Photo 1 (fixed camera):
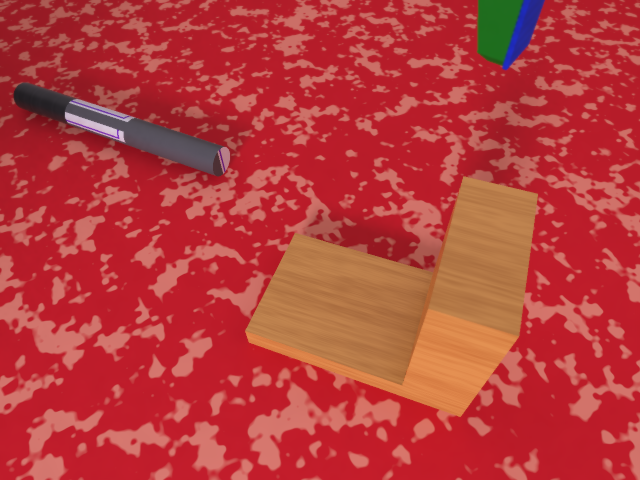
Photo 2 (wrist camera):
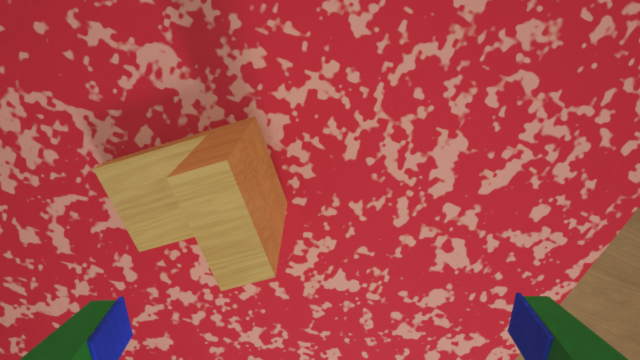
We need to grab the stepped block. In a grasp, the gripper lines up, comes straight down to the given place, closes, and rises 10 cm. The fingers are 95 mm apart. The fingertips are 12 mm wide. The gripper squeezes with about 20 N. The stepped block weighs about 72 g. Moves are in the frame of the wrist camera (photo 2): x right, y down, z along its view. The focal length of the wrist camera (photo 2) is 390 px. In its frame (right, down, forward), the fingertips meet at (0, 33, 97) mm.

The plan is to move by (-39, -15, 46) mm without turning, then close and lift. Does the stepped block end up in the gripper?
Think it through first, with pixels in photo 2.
Open fingertips: (83, 230) and (342, 227)
Their height above the table: 73 mm
Way in: clear.
Between the pads: nothing. They close 5 mm short of it.
Answer: No
